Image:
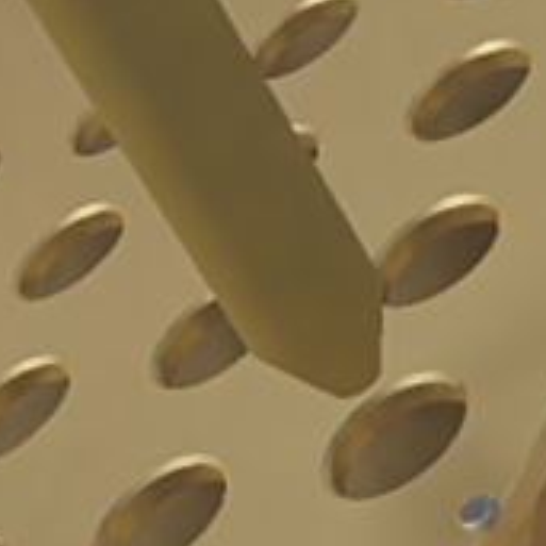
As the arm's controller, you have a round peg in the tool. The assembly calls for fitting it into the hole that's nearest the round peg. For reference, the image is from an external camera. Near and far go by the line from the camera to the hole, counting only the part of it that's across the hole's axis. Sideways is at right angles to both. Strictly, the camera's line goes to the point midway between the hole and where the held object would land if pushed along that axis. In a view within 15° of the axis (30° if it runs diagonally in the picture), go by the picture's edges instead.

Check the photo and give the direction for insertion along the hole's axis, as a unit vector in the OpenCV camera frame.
[0.48, 0.66, 0.57]
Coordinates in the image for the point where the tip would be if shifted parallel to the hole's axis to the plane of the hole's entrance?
(395, 430)
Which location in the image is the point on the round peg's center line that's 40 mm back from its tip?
(160, 60)
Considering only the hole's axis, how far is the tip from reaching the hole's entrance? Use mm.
8 mm
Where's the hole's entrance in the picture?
(394, 435)
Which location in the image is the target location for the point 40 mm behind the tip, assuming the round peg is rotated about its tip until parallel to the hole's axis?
(125, 85)
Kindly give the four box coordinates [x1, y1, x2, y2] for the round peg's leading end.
[330, 360, 381, 399]
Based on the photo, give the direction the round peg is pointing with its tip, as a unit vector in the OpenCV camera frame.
[0.40, 0.72, 0.56]
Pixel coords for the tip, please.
(356, 379)
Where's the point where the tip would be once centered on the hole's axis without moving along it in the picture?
(354, 384)
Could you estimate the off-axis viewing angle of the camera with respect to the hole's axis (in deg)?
58 degrees
